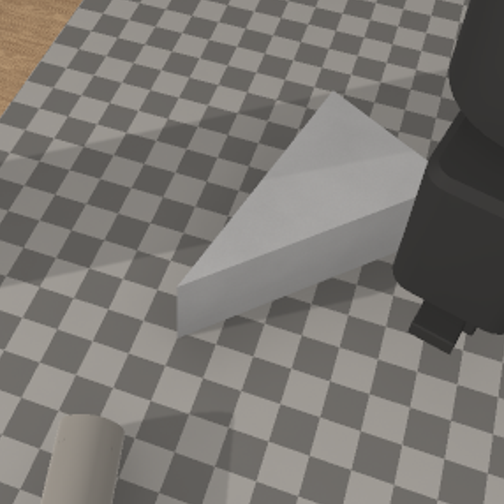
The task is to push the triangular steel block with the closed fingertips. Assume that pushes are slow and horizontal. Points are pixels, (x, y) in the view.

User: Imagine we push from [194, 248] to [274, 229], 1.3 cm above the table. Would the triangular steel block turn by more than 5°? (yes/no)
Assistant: yes
